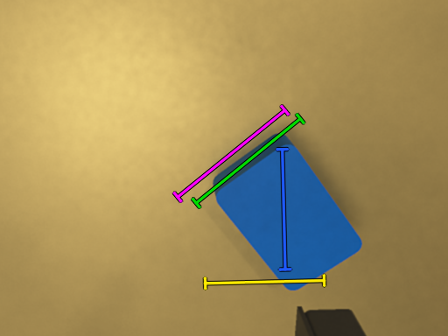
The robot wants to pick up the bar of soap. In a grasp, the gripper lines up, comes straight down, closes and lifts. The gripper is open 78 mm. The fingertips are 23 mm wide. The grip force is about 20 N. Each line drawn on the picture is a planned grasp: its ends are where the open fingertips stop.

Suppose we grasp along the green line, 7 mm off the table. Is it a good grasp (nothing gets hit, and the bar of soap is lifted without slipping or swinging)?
Yes.
